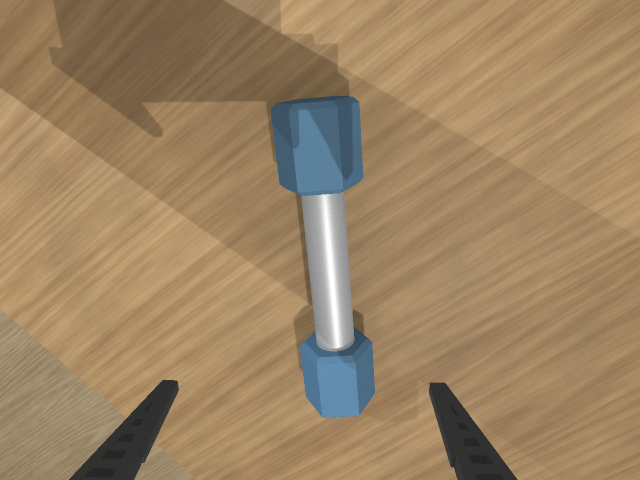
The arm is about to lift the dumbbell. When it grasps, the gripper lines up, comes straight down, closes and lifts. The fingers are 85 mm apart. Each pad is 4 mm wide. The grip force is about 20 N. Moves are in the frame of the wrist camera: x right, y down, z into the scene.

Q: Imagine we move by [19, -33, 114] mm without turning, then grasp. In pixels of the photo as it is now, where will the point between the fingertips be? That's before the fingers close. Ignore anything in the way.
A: [341, 267]

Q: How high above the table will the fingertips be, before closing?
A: 19 mm

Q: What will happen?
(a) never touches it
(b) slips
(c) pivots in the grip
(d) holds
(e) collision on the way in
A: d
